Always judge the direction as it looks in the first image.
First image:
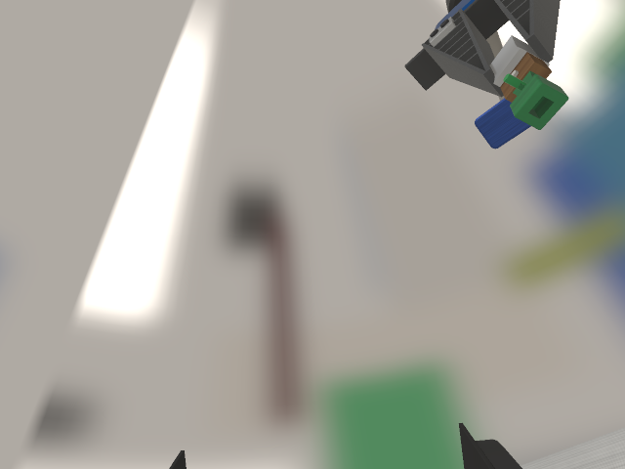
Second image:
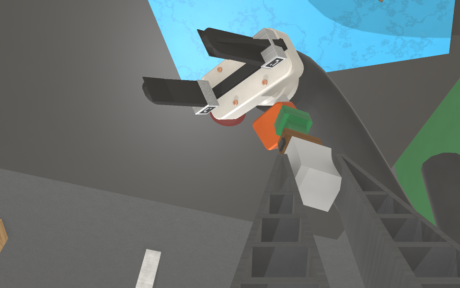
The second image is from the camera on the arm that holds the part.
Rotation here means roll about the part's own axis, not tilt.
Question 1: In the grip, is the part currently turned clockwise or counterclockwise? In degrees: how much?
19° counterclockwise
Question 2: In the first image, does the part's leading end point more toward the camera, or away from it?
toward
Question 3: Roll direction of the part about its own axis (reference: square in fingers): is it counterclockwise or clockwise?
counterclockwise
